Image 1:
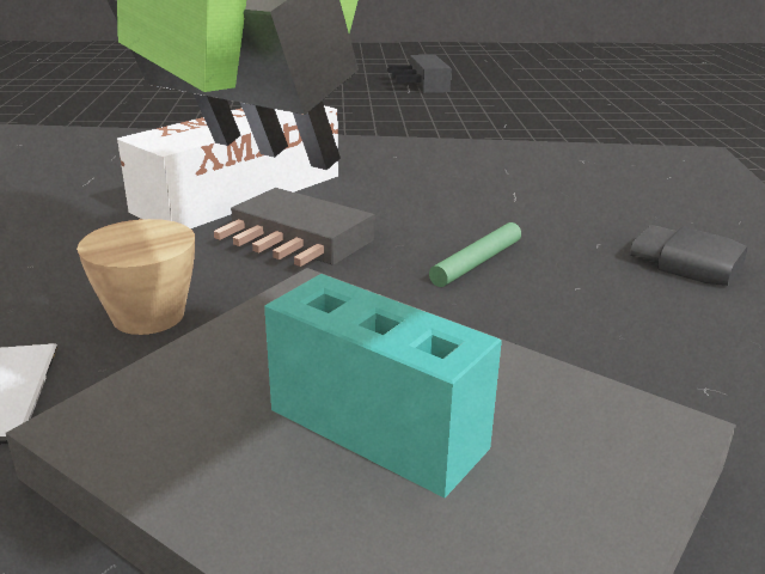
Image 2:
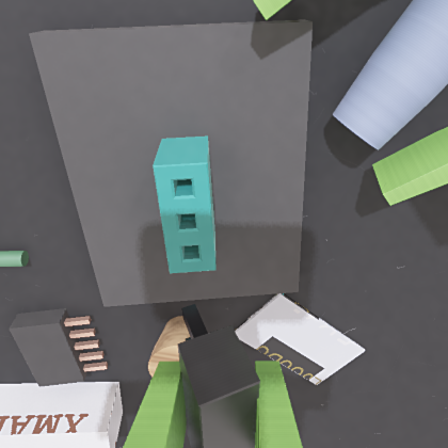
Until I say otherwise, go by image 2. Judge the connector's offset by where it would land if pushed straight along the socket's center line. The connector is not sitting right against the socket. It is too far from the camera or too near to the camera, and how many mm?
Too far from the camera, by 22.3 mm.

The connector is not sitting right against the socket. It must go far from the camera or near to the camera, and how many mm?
Near to the camera, by 22.3 mm.

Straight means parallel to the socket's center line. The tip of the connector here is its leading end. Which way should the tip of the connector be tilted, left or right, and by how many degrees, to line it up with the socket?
Right, 20 degrees

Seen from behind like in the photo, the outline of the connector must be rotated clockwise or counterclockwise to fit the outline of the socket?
counterclockwise

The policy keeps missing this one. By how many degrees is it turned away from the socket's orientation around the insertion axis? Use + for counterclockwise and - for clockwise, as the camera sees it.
-2°

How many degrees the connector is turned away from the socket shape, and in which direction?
2° clockwise

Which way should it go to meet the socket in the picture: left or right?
Left
